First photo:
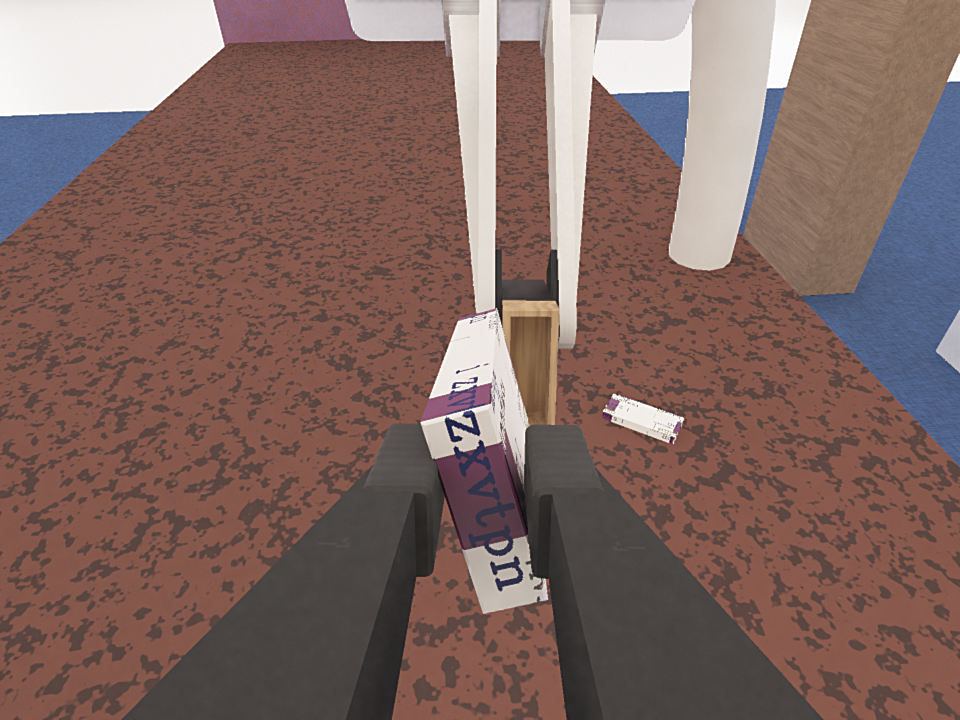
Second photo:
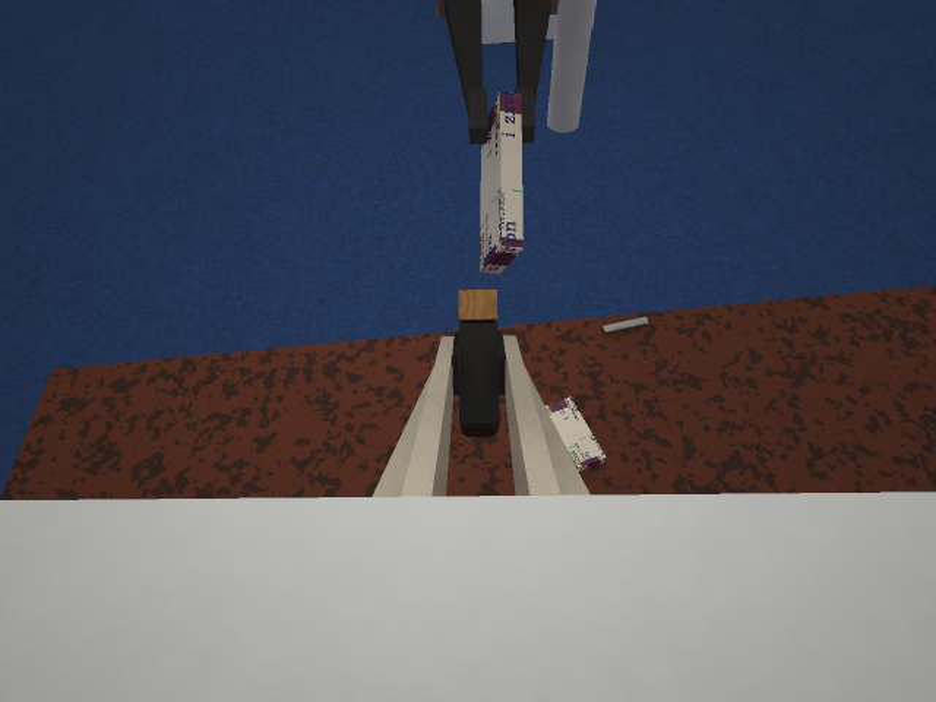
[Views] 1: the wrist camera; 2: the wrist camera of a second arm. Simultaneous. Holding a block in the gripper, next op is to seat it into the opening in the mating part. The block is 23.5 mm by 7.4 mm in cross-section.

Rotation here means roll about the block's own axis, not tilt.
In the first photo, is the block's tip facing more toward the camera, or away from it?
away
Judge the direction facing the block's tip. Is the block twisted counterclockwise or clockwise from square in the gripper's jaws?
clockwise
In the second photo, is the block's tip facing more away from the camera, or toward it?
toward
